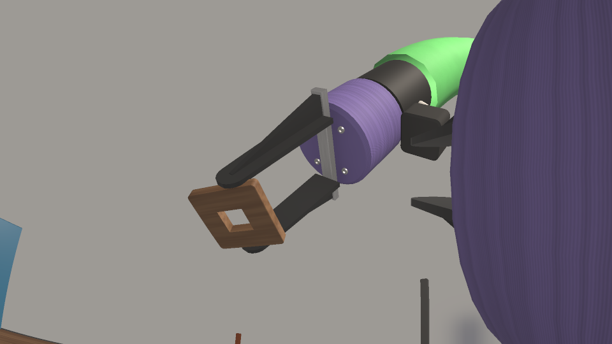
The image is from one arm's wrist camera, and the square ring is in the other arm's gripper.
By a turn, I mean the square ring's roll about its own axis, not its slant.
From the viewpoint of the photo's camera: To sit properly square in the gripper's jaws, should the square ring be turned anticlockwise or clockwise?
clockwise
